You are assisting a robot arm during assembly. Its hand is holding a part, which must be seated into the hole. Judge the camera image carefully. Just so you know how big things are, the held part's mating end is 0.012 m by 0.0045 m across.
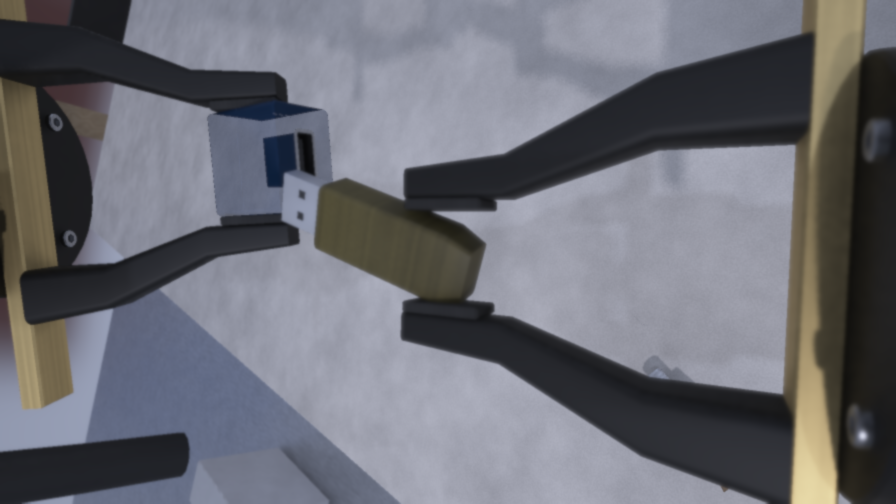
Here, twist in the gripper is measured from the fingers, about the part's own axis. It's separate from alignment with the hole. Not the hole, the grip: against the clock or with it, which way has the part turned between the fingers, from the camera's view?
against
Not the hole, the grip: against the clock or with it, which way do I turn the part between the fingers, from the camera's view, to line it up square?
with
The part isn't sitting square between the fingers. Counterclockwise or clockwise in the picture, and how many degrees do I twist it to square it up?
Clockwise, 18°
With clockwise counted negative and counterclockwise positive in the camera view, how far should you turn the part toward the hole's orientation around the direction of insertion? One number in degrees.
-12°
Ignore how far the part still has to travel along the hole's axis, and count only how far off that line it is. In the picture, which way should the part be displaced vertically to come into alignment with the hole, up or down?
Up
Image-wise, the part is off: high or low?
Low
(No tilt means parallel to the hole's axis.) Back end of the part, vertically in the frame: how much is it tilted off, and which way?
23°, down
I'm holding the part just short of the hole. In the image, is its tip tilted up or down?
Up
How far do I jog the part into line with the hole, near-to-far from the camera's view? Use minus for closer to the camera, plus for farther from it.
+10 mm
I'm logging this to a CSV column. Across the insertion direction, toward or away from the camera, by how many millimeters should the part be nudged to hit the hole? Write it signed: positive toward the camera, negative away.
-10
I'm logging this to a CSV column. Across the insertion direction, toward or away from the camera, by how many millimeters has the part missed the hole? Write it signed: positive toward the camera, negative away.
10
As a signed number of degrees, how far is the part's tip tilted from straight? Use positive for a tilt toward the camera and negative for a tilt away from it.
+3°
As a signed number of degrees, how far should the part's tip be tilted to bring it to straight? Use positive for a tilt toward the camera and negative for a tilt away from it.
-3°
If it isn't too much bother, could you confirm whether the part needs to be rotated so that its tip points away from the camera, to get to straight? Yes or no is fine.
Yes
